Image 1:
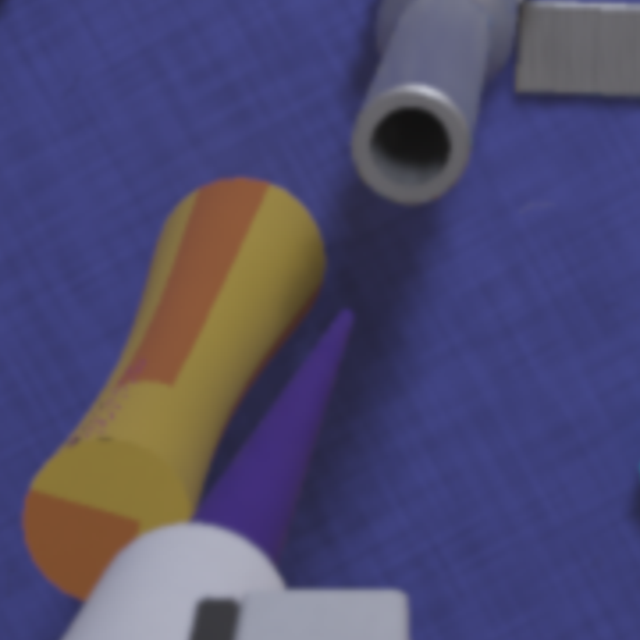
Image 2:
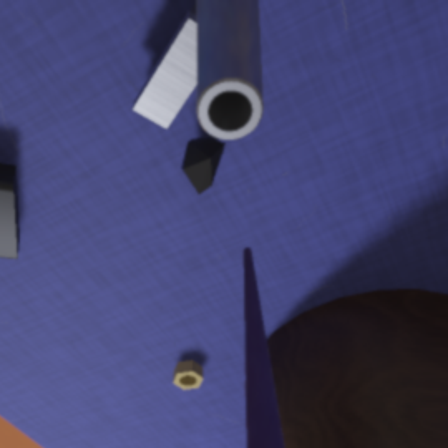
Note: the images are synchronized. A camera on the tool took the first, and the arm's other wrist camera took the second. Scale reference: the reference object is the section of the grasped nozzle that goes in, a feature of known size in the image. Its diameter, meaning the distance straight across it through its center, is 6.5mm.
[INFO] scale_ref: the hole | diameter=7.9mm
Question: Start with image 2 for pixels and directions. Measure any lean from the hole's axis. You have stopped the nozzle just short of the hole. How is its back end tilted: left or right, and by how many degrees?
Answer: Right, 2.8°

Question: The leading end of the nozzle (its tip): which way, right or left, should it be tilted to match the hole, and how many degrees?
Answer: Right, 2.8°

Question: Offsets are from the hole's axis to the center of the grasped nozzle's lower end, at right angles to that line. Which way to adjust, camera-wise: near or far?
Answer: Far.

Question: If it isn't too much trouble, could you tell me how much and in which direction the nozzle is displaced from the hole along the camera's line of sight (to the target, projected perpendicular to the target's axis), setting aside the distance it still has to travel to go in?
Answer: 3.0 mm toward the camera

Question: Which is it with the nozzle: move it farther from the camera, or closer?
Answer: Move it farther from the camera, 3.0 mm.

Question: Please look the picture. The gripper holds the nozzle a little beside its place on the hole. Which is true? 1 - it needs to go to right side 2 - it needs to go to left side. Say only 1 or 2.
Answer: 2

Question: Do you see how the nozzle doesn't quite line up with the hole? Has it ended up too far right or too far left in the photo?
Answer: It's ended up too far right.

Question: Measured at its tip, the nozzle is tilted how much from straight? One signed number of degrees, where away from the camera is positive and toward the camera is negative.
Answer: -2.5°
